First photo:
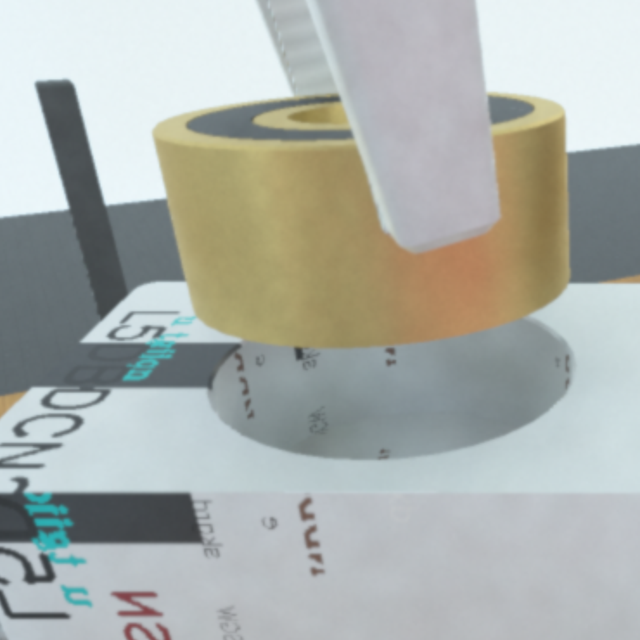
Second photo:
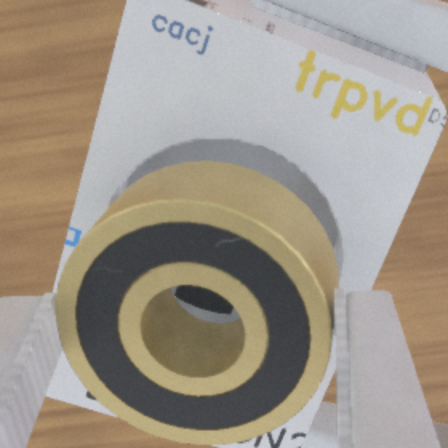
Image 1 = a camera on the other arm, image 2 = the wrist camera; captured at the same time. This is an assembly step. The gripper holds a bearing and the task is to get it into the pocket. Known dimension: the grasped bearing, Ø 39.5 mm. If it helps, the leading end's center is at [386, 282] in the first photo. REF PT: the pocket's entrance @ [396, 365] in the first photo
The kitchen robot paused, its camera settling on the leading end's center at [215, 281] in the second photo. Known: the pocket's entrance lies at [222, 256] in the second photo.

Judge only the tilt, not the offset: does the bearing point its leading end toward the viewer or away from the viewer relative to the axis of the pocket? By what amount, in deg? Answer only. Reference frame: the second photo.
1 deg toward
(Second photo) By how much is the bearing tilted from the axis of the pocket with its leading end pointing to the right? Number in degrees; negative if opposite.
4
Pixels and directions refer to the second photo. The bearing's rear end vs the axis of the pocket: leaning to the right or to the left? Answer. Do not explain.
Left
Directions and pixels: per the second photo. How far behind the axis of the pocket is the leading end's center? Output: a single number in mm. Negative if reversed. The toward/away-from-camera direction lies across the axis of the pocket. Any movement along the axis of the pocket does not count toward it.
0
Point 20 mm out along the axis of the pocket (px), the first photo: [377, 186]
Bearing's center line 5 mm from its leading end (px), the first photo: [380, 235]
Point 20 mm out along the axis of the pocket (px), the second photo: [208, 309]
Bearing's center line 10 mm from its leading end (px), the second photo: [202, 310]
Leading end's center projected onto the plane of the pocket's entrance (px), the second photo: [222, 256]
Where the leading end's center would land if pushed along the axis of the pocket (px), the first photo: [395, 364]
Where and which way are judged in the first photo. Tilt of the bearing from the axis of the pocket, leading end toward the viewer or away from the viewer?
Toward
